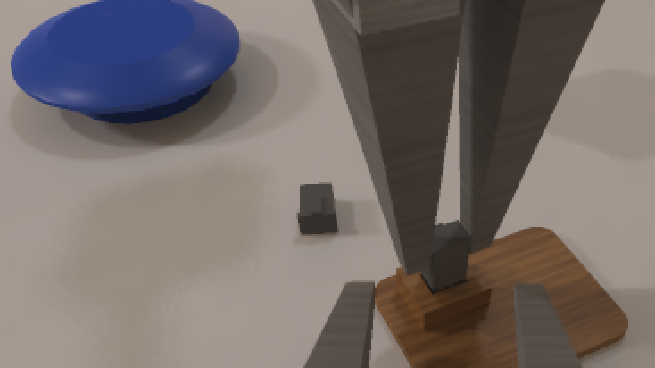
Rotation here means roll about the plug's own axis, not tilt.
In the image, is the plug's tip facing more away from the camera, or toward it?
away
